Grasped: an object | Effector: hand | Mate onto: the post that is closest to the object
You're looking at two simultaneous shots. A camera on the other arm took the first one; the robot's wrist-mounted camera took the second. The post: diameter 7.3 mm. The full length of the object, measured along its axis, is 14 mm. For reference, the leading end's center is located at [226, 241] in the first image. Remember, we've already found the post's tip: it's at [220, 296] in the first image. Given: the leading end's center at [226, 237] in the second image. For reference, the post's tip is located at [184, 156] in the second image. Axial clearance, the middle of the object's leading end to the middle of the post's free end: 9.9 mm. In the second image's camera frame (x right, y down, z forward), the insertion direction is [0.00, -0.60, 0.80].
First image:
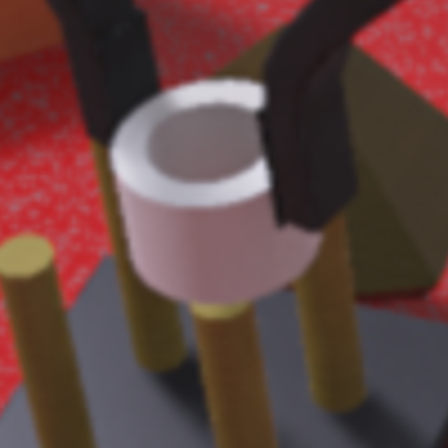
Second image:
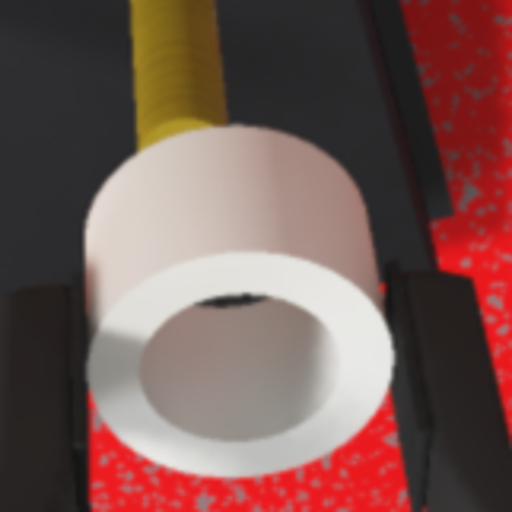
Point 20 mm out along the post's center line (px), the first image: [197, 164]
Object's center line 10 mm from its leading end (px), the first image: [214, 173]
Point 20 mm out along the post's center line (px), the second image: [198, 326]
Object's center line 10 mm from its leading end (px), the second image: [235, 326]
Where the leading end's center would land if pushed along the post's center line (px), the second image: [218, 157]
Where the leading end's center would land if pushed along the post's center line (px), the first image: [237, 306]
